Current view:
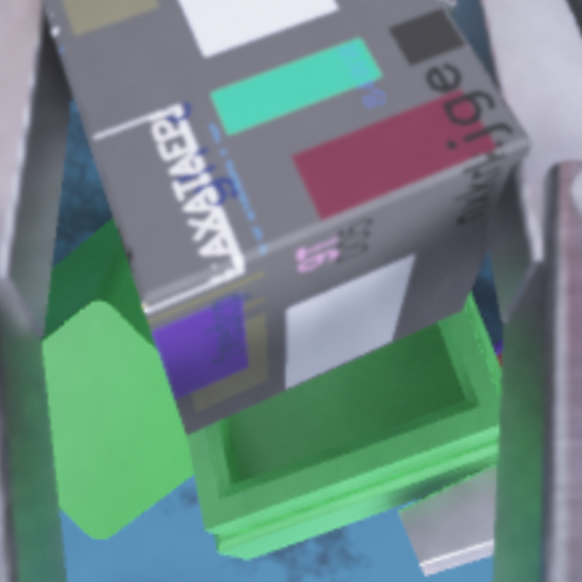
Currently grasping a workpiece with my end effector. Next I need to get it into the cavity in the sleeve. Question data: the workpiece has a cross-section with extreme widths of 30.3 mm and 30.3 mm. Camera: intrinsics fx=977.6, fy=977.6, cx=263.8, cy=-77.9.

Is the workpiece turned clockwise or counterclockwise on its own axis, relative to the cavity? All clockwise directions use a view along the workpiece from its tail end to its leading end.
Counterclockwise

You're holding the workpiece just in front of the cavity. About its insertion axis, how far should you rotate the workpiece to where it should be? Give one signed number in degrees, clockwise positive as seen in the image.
+7.8°
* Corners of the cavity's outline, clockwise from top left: (178, 245), (380, 169), (464, 397), (227, 483)
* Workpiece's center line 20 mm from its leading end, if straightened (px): (214, 168)
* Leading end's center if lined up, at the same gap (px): (238, 236)

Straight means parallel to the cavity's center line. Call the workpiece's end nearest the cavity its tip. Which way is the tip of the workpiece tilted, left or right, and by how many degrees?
Left, 14.6 degrees
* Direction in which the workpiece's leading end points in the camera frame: [0.02, 0.64, 0.77]
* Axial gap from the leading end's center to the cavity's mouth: 34 mm
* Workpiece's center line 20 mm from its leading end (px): (268, 153)
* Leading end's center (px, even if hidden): (270, 236)
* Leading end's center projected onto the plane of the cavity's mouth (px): (336, 316)

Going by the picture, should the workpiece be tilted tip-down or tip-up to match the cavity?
tip-up

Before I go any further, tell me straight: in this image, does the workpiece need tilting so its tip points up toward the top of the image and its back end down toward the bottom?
Yes
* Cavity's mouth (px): (309, 315)
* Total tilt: 15.0°
